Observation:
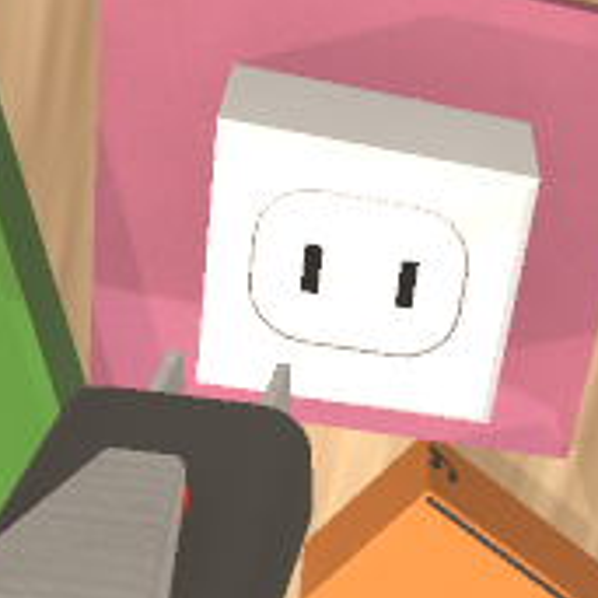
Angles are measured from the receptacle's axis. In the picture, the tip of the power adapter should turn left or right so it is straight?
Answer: left

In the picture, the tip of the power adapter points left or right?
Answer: right

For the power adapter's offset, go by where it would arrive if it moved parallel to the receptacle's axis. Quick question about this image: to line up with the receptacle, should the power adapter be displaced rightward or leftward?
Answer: It should be displaced rightward.

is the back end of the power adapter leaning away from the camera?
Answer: yes

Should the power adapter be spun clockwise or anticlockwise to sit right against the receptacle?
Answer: clockwise

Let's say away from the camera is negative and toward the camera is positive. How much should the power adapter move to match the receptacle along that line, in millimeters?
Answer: +3.9 mm

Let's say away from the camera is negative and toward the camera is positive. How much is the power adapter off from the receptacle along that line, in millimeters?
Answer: -3.9 mm

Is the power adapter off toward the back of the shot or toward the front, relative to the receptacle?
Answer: Toward the back
